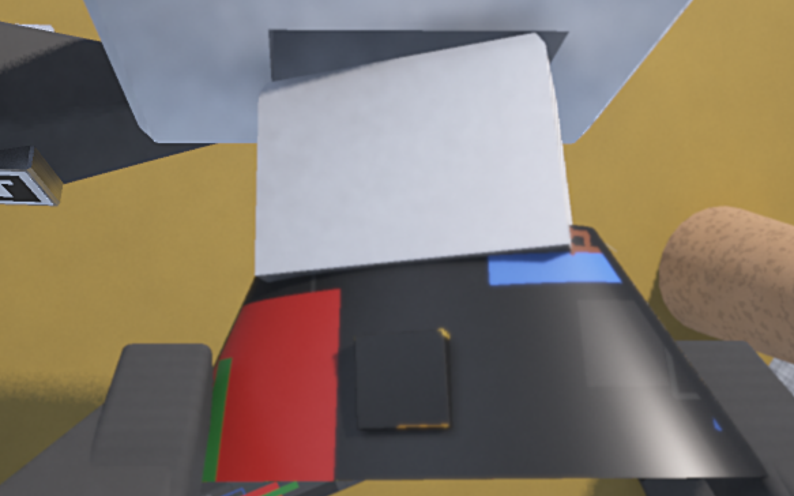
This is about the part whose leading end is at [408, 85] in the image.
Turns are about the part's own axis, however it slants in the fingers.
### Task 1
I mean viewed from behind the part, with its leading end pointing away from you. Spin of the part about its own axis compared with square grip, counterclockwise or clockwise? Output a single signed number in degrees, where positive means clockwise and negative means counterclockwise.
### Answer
-22
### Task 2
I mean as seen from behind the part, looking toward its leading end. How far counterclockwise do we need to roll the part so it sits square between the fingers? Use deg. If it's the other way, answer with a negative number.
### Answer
-22
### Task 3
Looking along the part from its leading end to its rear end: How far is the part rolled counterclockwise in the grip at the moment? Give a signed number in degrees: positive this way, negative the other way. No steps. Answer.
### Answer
-22
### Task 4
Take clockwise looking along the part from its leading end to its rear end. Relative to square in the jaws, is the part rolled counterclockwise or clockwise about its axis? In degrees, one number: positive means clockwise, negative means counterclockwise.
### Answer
22
